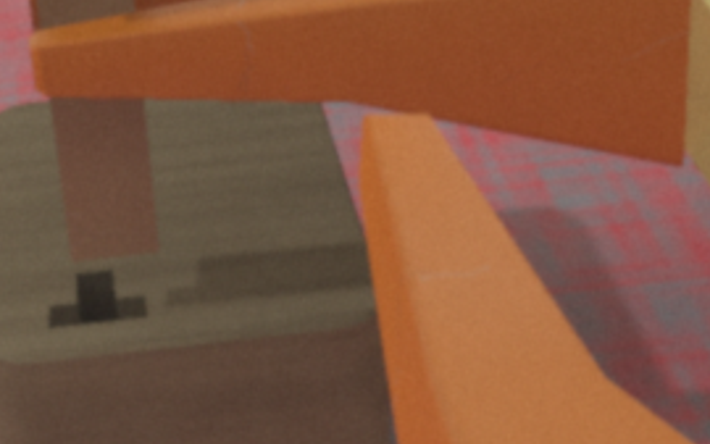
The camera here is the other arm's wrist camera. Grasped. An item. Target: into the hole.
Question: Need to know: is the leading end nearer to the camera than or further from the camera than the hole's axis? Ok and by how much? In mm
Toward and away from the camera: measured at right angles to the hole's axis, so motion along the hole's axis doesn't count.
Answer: 0.9 mm further
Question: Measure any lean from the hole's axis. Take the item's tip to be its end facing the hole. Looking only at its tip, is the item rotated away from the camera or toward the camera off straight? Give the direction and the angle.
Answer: Away from the camera, 6°
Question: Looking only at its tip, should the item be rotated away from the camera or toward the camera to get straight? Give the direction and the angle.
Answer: Toward the camera, 6°
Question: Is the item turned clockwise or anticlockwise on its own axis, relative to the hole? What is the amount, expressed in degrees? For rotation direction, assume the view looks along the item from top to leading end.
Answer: 0°
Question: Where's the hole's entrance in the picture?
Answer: (96, 296)
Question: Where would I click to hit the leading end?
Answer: (112, 231)
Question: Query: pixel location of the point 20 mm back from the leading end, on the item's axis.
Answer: (96, 91)
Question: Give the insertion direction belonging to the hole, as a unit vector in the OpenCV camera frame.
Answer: [0.10, 0.88, 0.47]
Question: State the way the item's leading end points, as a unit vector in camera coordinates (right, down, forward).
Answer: [0.09, 0.83, 0.56]
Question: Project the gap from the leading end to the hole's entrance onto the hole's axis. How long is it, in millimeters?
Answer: 8.3 mm
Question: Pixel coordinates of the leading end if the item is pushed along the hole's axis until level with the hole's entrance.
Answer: (119, 289)
